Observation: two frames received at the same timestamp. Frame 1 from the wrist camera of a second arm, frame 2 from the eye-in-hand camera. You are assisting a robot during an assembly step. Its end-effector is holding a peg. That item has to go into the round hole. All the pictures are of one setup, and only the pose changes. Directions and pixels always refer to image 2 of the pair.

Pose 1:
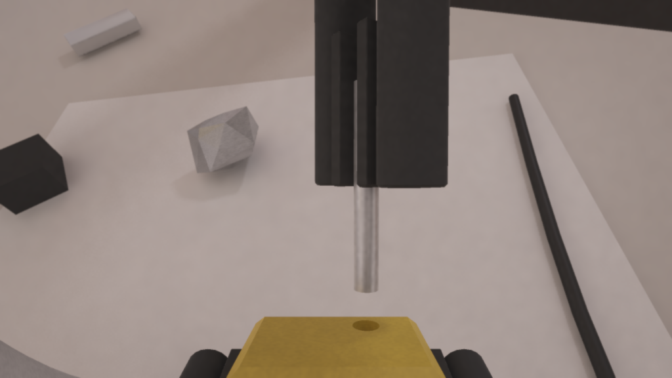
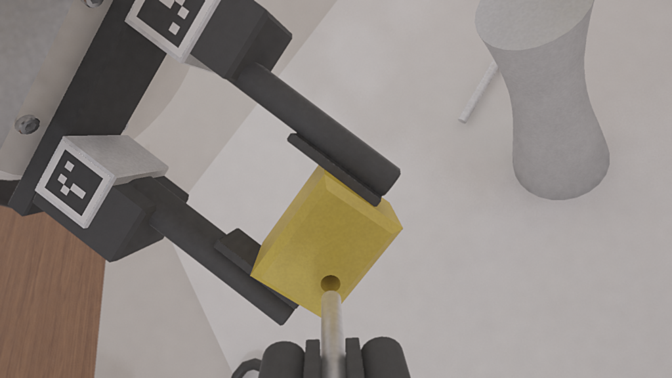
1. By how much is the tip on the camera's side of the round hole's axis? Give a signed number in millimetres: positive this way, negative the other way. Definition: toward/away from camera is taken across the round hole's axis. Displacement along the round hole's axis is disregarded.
0

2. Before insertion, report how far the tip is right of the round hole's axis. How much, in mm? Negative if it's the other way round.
0

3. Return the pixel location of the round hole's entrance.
(330, 284)

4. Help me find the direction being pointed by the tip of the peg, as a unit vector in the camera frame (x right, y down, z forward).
[-0.03, -0.28, 0.96]

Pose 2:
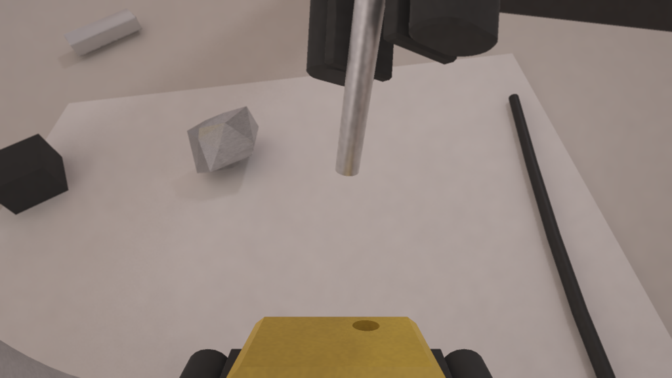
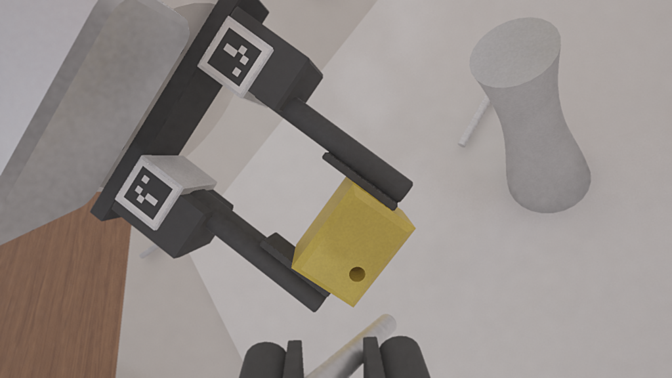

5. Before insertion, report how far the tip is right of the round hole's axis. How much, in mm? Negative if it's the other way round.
4

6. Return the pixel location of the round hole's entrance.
(357, 274)

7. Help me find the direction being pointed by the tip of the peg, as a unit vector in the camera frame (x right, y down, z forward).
[0.45, 0.02, 0.89]

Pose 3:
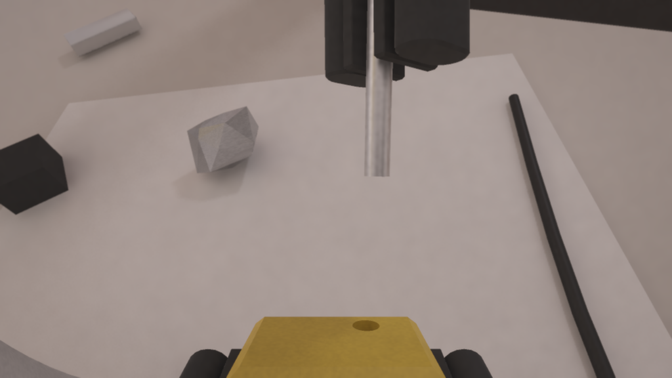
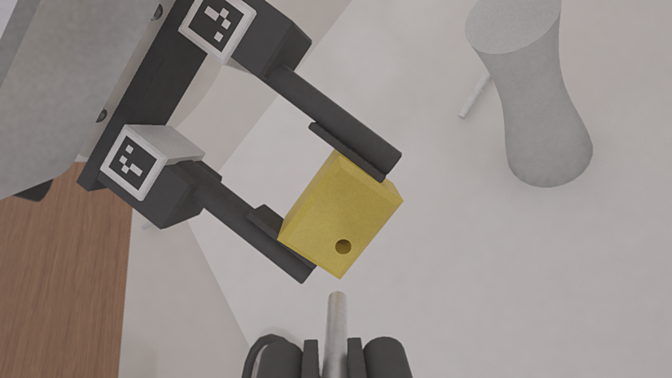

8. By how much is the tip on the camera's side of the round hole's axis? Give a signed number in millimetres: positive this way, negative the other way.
-1

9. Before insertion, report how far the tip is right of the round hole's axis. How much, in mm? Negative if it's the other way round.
-2

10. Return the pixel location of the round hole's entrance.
(343, 246)

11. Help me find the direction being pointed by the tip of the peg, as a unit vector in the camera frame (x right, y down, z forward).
[0.02, -0.27, 0.96]

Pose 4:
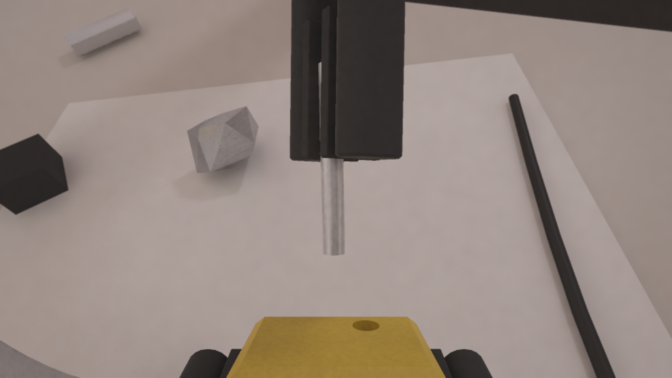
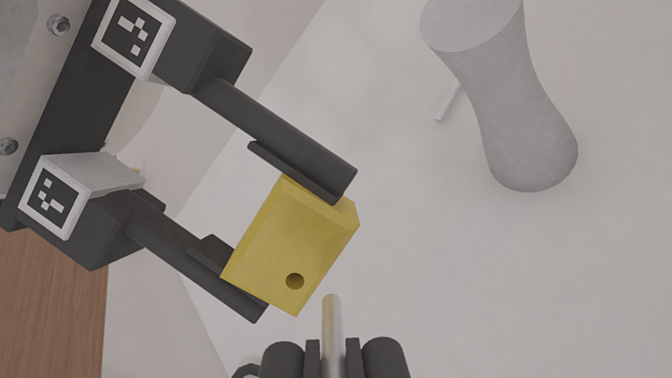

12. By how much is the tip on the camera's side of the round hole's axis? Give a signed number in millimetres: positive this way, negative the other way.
2

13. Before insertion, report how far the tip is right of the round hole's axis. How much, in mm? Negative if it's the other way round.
9

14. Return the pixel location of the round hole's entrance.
(294, 281)

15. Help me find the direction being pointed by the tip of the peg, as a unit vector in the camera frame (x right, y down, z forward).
[-0.03, -0.24, 0.97]

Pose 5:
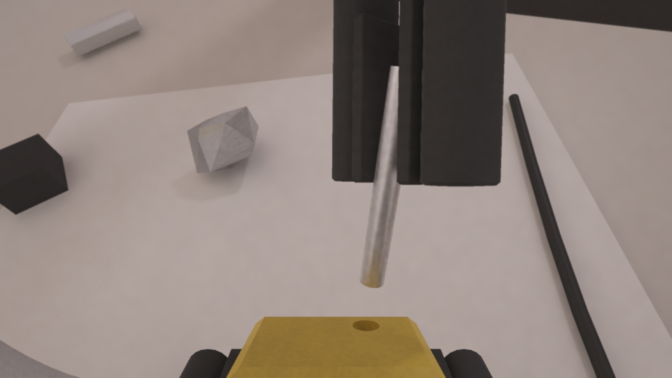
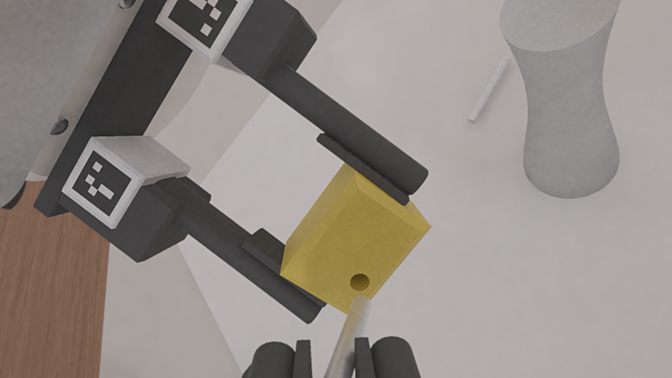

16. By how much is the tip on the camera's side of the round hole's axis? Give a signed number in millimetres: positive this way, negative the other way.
-1

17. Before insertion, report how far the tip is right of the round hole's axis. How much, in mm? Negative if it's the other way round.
-1

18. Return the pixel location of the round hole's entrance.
(359, 282)

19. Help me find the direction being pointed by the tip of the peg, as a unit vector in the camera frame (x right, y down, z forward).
[0.23, -0.21, 0.95]

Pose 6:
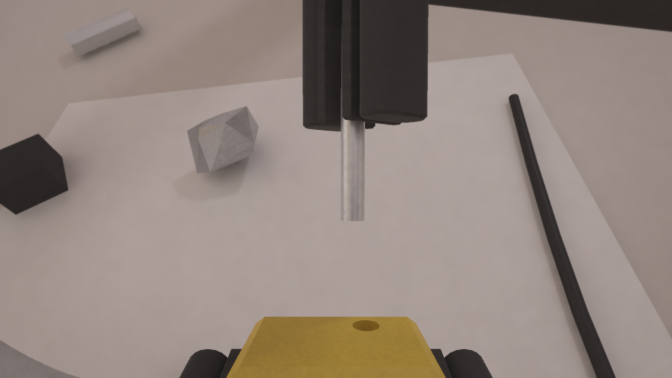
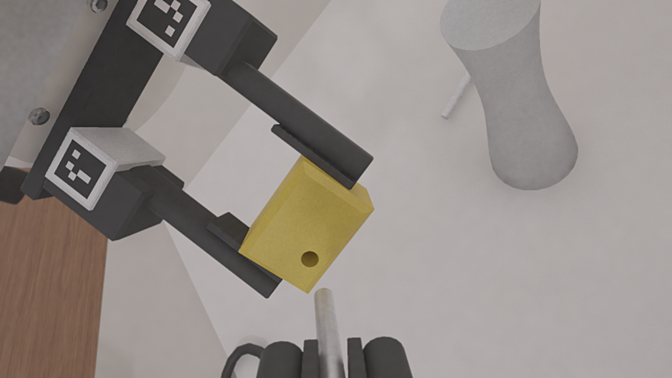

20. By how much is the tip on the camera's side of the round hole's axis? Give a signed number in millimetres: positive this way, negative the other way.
0

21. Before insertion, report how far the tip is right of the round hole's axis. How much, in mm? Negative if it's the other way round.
4

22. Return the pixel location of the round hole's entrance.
(309, 259)

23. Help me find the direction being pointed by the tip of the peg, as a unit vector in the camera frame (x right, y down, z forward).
[-0.10, -0.33, 0.94]
